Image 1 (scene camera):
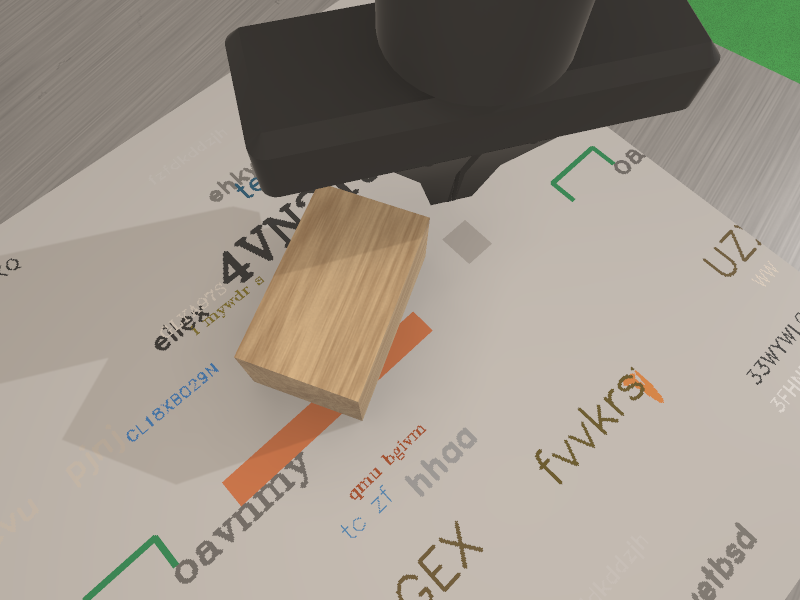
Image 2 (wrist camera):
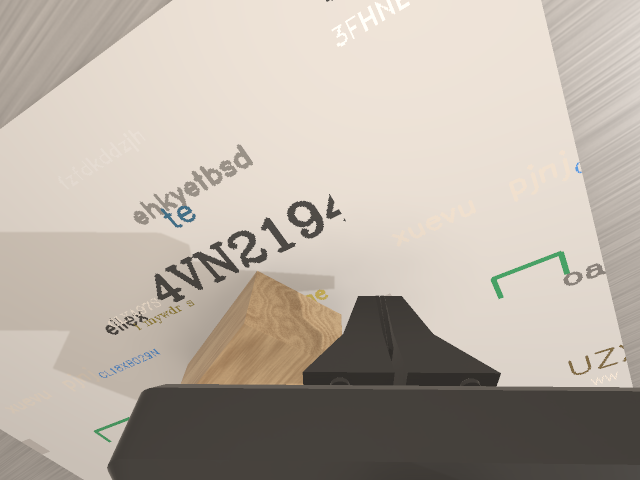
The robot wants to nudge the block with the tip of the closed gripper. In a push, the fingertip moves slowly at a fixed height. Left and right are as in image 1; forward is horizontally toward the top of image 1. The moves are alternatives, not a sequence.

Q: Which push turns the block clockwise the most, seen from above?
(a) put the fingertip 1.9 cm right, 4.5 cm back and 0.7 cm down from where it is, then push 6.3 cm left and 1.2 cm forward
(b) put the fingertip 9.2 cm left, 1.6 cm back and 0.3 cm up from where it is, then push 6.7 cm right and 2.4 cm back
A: (b)
